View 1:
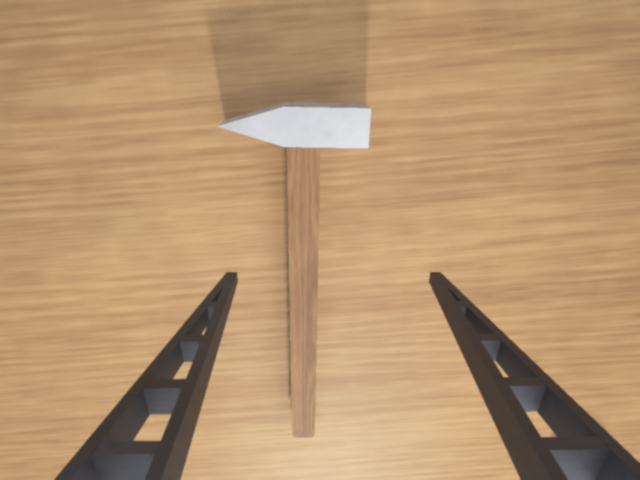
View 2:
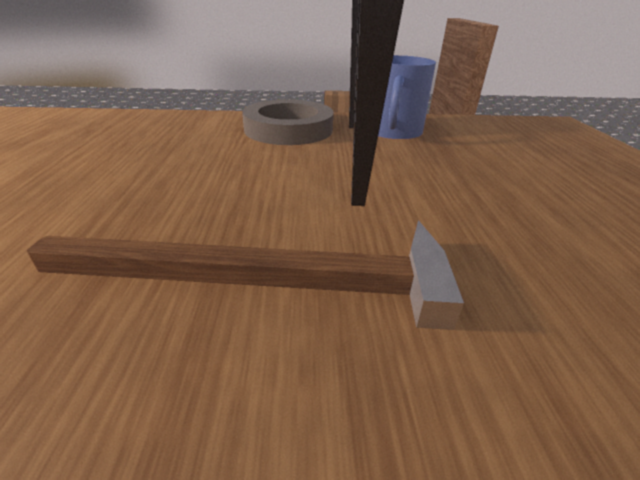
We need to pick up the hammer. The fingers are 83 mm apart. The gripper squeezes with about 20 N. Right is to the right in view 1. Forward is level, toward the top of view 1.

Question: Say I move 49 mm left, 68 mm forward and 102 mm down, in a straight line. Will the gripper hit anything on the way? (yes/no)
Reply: yes

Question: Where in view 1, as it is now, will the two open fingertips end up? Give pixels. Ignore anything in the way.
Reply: (172, 87) and (314, 89)

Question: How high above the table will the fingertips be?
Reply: -13 mm
